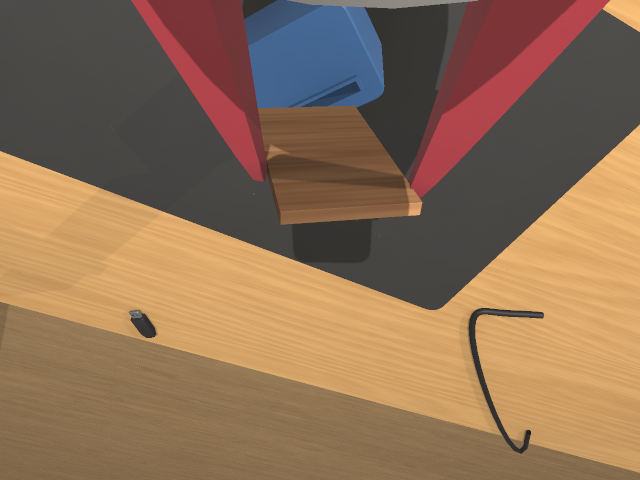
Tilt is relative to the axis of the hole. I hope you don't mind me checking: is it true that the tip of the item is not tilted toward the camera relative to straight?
Yes

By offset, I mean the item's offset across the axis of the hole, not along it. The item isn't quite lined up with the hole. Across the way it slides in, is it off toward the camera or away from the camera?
toward

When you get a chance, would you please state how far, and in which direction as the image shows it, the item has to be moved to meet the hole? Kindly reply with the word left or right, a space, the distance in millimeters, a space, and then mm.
right 3.3 mm

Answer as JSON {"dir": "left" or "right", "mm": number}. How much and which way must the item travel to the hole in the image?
{"dir": "right", "mm": 3.3}

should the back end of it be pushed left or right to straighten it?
left

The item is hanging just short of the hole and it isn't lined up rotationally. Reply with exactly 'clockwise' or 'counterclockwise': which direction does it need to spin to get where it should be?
counterclockwise

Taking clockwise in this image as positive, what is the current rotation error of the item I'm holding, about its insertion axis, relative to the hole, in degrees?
+32°
